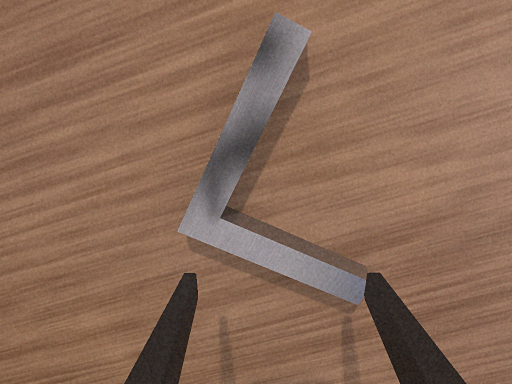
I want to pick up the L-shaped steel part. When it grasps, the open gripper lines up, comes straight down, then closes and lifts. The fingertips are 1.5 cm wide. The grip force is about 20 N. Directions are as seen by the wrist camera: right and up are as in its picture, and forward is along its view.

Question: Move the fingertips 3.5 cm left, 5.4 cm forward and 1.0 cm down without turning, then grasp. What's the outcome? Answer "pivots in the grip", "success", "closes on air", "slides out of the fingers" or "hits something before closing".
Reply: hits something before closing

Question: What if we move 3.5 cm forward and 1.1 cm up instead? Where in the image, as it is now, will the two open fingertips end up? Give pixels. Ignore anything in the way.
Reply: [208, 246] and [344, 246]

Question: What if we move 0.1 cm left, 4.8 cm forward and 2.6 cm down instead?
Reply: [210, 307] and [336, 307]

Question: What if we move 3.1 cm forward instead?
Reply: [207, 268] and [346, 268]

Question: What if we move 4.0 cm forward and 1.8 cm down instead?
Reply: [209, 298] and [341, 298]

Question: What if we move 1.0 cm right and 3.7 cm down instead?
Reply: [220, 370] and [388, 370]

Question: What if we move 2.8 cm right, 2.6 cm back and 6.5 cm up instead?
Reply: [262, 119] and [467, 118]

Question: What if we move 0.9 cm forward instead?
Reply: [200, 279] and [359, 279]
